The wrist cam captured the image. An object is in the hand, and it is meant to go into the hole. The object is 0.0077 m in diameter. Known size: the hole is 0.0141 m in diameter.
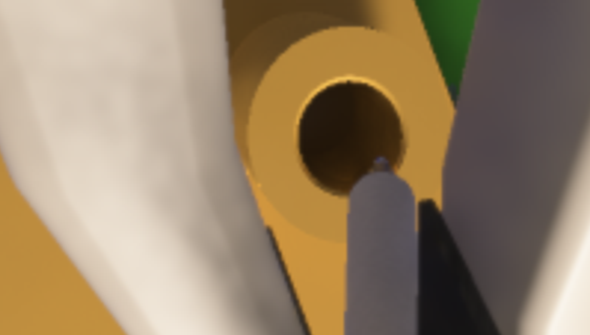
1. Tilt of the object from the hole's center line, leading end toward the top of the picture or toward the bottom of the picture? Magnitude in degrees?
Up, 14°
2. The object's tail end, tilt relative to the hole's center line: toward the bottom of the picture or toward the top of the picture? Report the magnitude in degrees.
Down, 14°
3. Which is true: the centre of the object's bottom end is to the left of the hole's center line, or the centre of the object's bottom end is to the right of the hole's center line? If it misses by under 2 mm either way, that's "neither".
neither
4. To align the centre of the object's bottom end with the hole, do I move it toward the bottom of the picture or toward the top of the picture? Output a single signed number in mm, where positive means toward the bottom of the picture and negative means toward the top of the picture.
0.0
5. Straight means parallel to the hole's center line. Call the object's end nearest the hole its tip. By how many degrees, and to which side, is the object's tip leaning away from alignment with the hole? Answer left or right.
9 degrees, right
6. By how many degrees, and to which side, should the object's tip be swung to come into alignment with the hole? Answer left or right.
9 degrees, left
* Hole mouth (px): [350, 137]
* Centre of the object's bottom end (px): [381, 159]
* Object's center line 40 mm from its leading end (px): [382, 307]
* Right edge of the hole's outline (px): [403, 136]
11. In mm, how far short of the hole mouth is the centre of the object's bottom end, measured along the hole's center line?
Hard to tell from nearly end-on: roughly 18 to 42 mm. A look from the side would settle it.
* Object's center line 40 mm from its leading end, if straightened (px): [449, 209]
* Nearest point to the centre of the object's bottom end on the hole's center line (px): [380, 159]
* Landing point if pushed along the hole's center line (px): [351, 137]
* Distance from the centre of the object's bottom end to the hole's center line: 0.1 mm
